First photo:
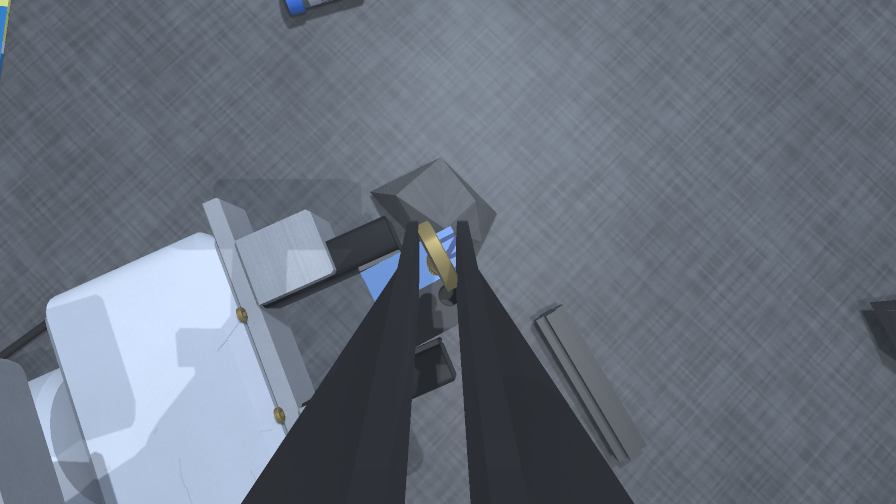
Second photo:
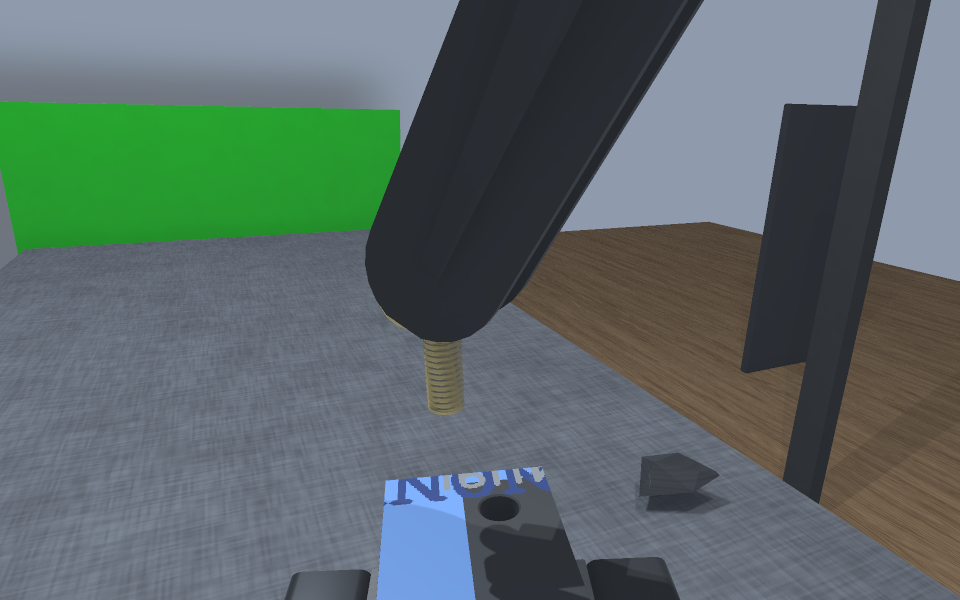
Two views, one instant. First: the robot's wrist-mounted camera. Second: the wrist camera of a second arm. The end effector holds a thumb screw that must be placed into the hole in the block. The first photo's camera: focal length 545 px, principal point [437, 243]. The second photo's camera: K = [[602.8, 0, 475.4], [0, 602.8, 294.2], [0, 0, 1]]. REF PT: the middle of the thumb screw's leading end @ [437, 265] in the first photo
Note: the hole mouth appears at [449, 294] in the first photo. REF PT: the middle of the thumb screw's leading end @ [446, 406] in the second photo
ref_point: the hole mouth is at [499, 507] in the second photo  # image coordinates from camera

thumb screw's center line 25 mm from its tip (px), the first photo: [437, 252]
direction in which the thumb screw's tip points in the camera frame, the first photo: [0.00, 0.16, 0.99]
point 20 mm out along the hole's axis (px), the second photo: [495, 400]
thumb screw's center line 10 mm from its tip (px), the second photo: [442, 348]
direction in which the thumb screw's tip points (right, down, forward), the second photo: [0.04, 0.95, 0.30]
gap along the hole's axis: 20 mm
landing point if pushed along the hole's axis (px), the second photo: [452, 511]
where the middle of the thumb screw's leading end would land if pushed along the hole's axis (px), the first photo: [437, 273]

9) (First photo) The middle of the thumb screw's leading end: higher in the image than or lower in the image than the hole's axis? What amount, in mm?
higher, 7 mm

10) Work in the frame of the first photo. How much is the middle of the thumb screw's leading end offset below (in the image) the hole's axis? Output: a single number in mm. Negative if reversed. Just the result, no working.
-7

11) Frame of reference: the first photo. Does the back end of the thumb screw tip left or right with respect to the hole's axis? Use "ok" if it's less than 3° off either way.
ok

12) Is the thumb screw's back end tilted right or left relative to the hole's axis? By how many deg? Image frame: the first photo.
0°
